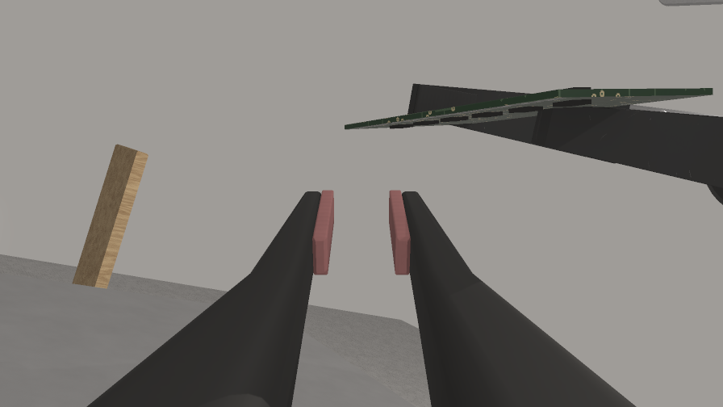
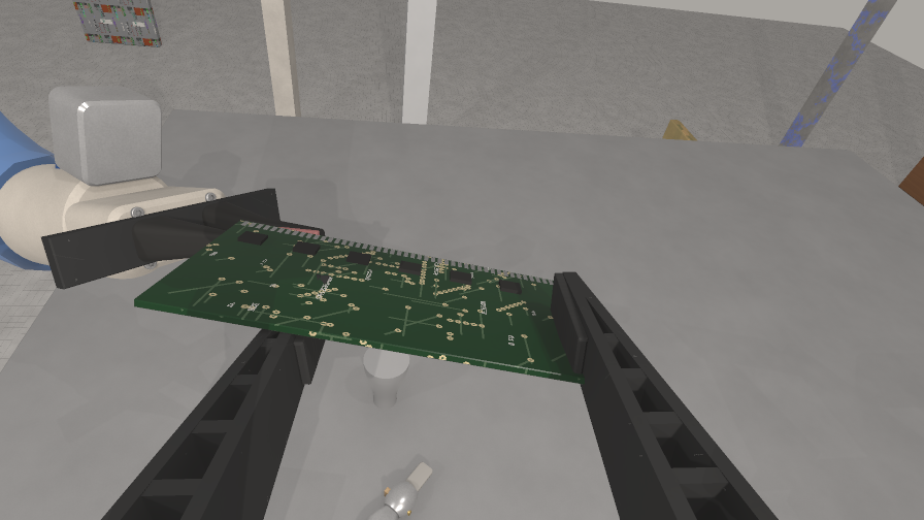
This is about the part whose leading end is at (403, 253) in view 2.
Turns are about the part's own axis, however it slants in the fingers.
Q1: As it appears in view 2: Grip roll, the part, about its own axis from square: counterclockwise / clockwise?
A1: Clockwise

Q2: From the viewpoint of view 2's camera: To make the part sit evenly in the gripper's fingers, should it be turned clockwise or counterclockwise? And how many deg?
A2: Counterclockwise, 12°

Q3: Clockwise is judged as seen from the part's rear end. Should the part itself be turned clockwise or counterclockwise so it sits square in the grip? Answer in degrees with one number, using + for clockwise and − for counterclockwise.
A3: -12

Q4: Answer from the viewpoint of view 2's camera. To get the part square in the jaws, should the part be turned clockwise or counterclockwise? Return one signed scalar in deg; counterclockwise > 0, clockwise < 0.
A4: 12
